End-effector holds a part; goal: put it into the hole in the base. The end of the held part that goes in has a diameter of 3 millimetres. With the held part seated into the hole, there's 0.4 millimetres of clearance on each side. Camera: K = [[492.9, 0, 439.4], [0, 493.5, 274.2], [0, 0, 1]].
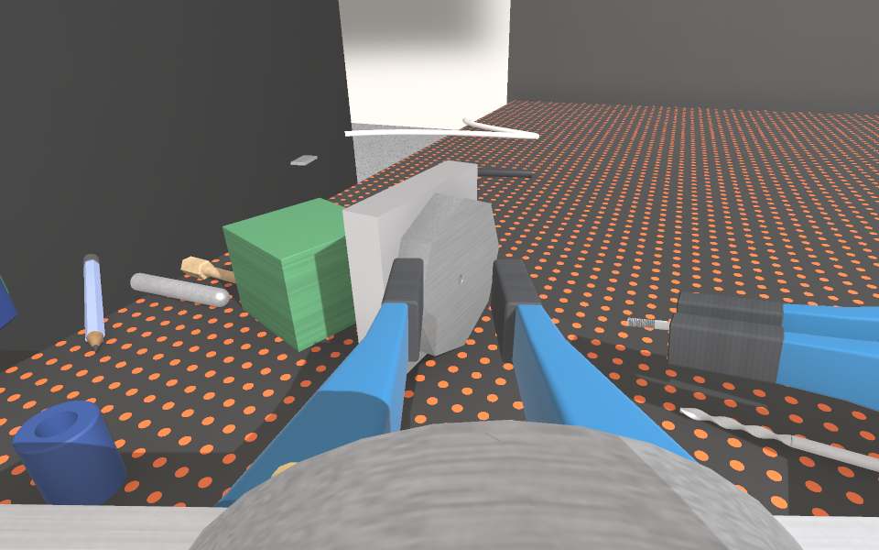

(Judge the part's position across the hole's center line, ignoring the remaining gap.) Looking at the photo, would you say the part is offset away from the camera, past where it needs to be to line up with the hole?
Yes
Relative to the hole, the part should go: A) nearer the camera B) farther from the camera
A
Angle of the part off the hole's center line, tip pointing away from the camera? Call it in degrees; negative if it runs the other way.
5
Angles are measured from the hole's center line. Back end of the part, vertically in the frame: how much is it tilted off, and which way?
9°, up
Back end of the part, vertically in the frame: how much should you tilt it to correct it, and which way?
9°, down
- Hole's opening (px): (460,279)
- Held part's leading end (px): (628,321)
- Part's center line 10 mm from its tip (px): (660,324)
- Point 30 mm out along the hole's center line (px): (532,297)
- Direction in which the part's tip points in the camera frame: [-0.84, -0.05, 0.54]
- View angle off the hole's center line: 65 degrees
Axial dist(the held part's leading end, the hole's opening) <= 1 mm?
No
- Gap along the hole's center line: 63.4 mm
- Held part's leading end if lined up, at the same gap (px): (626,322)
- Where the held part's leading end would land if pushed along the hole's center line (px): (464,279)
